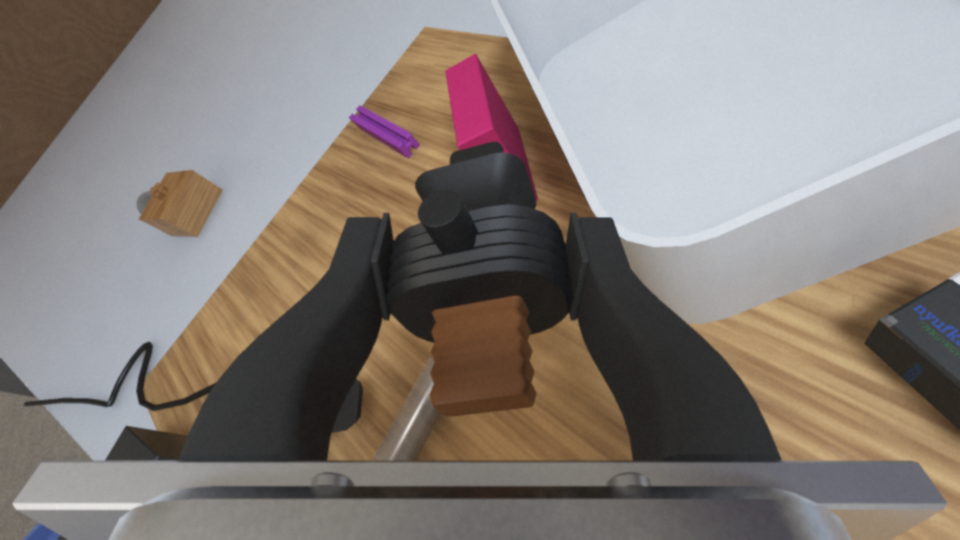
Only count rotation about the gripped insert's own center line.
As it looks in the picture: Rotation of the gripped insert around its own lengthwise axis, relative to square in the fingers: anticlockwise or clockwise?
anticlockwise
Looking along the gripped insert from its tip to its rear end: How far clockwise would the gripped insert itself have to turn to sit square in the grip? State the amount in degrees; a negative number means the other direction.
-17
